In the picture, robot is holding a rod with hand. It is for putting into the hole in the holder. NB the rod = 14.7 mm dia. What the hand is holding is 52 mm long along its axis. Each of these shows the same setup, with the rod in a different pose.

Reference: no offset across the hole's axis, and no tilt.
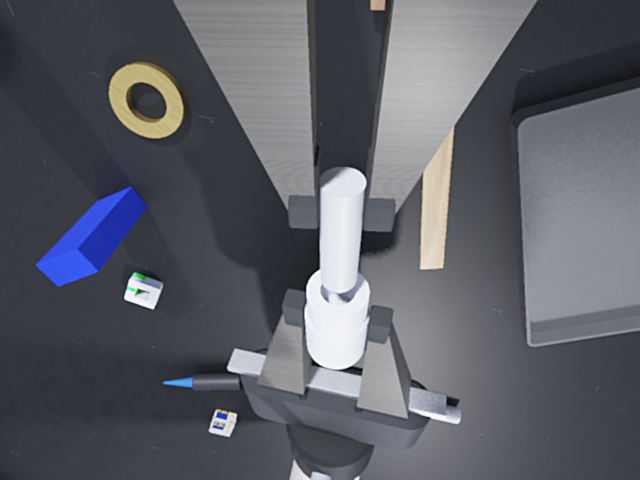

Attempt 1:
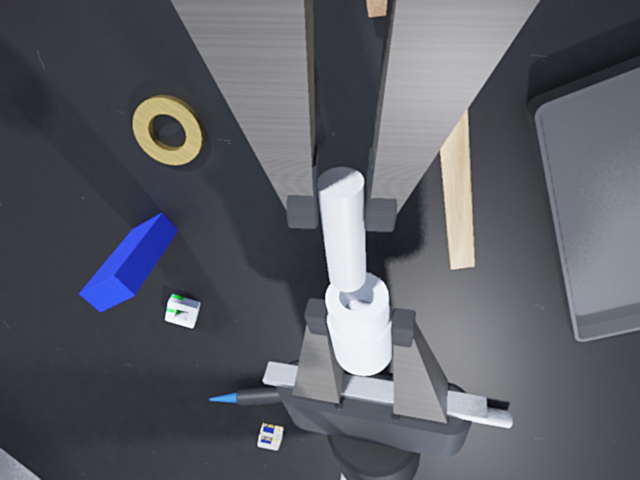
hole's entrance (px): (356, 295)
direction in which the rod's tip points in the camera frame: [0.10, 0.64, 0.76]
